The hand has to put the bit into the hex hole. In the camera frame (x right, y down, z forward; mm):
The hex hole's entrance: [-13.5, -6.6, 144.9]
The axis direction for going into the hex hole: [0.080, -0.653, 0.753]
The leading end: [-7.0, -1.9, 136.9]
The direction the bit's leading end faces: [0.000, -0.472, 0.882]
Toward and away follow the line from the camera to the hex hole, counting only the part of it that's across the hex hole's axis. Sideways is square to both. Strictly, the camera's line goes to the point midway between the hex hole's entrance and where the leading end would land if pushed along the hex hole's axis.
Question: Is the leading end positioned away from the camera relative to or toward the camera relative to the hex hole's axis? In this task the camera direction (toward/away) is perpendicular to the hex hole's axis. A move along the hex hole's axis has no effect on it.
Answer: Toward
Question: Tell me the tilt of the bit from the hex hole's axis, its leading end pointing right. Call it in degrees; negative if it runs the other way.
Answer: -2
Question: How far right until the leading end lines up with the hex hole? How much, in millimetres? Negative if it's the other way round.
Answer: -7
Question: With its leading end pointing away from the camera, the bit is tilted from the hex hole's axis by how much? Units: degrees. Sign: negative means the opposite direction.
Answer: 13
